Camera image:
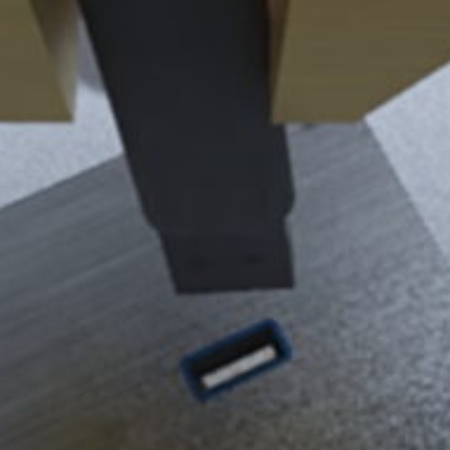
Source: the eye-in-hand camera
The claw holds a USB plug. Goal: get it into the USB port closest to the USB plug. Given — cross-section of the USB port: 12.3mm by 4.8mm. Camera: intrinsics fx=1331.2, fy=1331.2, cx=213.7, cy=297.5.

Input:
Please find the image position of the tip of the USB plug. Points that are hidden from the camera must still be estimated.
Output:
(235, 275)
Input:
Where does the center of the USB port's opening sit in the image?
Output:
(236, 359)
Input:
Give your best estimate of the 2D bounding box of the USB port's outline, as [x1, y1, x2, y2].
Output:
[184, 322, 288, 396]
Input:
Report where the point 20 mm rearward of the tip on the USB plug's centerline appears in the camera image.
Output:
(207, 149)
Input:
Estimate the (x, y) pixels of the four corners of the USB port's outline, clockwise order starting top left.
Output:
(184, 363), (271, 322), (288, 355), (201, 396)
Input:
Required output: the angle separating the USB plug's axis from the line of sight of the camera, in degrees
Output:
35°
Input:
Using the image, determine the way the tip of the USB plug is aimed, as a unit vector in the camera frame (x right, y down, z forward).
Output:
[0.14, 0.54, 0.83]
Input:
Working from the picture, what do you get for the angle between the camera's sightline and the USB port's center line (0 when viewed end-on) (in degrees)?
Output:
15°
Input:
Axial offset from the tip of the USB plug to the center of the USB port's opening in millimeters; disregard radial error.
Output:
37.2 mm
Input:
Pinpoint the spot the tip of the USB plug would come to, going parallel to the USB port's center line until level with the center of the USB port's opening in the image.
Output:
(230, 368)
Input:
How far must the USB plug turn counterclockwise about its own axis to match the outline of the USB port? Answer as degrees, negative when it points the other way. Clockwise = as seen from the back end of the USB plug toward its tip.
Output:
26
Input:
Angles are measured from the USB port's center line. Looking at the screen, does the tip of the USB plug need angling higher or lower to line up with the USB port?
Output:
Higher
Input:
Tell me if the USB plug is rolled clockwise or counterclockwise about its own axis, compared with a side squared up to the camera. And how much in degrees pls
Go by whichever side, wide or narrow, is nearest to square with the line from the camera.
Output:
Clockwise, 11°
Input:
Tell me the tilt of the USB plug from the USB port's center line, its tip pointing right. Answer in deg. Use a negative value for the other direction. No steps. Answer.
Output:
8
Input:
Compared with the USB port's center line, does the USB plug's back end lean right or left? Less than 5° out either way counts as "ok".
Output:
Left
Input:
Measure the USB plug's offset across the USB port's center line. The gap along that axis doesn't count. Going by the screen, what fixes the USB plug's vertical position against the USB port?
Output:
Bring it higher
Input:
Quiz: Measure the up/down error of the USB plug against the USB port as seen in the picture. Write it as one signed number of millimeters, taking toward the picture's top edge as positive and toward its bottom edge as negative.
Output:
-1.3 mm
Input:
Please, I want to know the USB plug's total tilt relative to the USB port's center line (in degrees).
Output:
17°
